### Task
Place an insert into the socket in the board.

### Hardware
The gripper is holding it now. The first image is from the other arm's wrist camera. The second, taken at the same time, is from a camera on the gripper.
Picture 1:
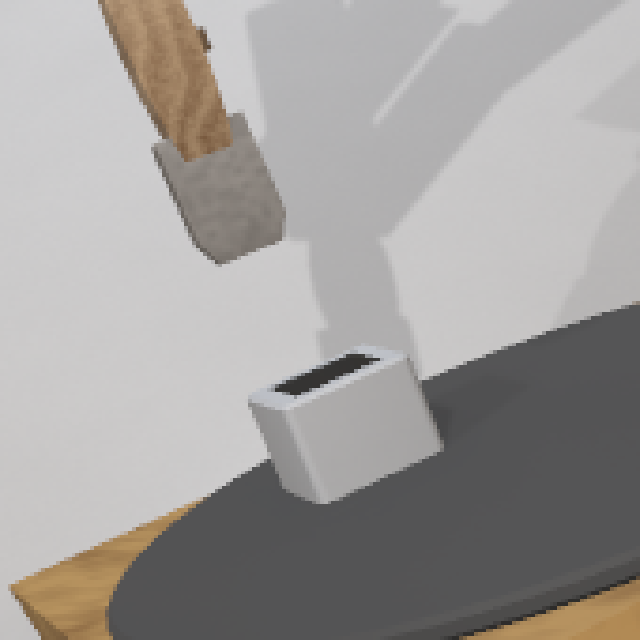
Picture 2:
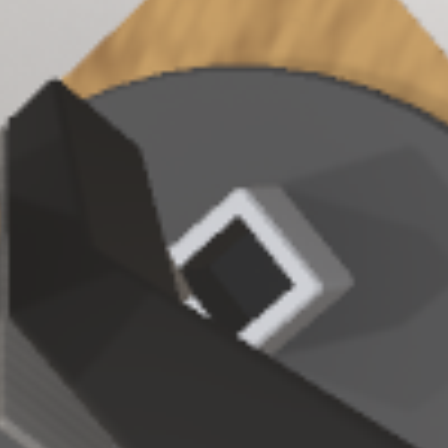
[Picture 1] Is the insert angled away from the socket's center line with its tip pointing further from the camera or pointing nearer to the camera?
Nearer
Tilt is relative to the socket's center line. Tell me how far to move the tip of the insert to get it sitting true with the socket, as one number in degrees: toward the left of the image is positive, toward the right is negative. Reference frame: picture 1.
1.8°
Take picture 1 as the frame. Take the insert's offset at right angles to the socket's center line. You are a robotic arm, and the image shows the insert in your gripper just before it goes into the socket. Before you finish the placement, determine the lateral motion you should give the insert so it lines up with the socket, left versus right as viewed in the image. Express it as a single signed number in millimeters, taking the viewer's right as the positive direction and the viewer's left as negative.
+2 mm
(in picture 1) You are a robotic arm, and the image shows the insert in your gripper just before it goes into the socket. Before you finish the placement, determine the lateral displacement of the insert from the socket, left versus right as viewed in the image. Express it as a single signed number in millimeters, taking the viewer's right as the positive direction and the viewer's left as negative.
-2 mm
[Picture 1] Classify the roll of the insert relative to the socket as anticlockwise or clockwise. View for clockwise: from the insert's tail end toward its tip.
Clockwise
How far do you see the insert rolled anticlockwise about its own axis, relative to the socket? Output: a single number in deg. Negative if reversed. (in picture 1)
-9.3
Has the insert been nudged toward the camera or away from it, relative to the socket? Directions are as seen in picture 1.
Toward it
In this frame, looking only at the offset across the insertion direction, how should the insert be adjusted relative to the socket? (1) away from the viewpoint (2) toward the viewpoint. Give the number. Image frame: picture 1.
1
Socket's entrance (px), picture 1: (325, 373)
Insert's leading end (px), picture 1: (250, 252)
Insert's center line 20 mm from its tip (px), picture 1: (154, 36)
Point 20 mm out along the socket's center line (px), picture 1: (241, 165)
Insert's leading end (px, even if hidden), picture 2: (142, 279)
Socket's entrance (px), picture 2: (233, 278)
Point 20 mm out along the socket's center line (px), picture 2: (150, 292)
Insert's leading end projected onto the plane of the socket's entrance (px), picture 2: (196, 271)
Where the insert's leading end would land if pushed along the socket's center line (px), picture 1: (305, 388)
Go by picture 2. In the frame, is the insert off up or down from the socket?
up
